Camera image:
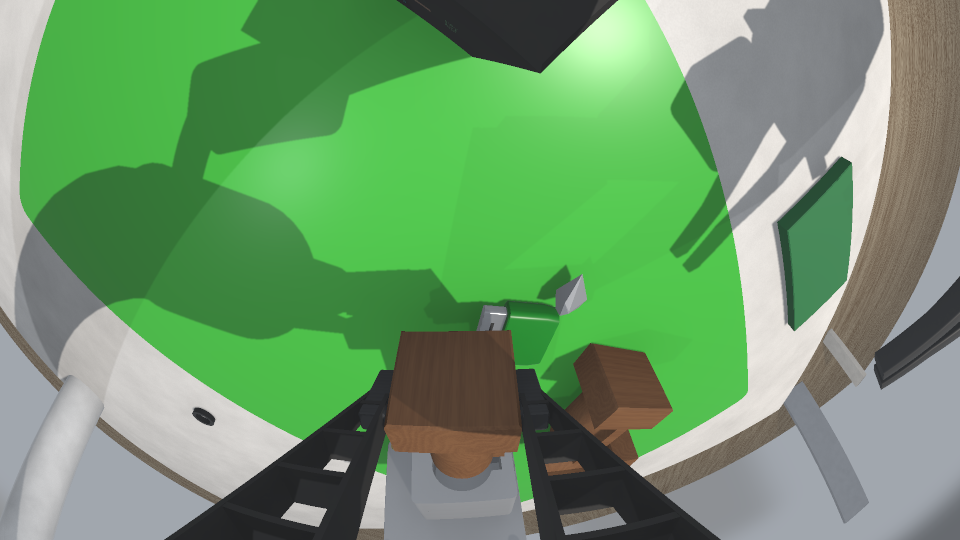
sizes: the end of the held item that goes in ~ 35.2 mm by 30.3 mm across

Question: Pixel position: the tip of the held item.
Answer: (462, 450)

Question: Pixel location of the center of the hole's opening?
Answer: (462, 463)

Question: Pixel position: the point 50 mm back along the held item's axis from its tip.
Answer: (455, 395)

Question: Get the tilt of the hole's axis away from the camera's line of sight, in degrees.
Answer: 22°

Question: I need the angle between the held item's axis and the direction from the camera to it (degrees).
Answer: 24°

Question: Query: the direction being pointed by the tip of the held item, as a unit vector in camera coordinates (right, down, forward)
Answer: [0.00, 0.81, 0.59]

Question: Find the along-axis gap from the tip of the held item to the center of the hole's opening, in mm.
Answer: 27.6 mm

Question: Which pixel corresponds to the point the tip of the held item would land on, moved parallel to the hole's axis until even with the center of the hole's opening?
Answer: (464, 469)

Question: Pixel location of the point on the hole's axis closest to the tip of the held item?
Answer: (459, 443)

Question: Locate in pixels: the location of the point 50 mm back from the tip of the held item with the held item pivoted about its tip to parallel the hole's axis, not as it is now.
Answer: (455, 395)

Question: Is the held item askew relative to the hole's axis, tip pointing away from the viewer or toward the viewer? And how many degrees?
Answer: 0°

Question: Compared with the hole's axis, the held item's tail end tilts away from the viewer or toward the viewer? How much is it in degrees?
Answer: 0°

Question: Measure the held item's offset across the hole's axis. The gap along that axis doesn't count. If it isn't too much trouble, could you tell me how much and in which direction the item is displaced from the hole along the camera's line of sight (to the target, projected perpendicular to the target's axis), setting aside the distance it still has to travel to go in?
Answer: 3.8 mm toward the camera

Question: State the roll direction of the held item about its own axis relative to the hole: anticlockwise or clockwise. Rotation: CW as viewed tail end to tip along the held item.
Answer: Clockwise
